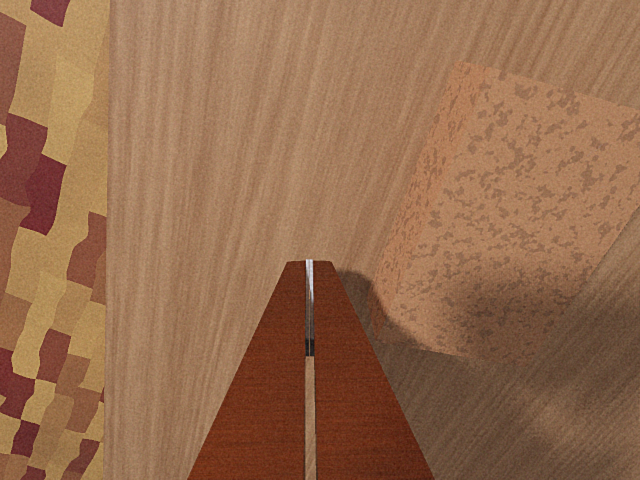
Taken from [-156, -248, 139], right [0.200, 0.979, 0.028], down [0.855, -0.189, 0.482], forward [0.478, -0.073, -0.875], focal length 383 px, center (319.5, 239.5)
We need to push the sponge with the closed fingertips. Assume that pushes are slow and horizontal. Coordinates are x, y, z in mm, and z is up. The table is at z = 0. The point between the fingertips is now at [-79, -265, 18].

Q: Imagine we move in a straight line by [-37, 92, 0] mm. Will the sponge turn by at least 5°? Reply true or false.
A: true
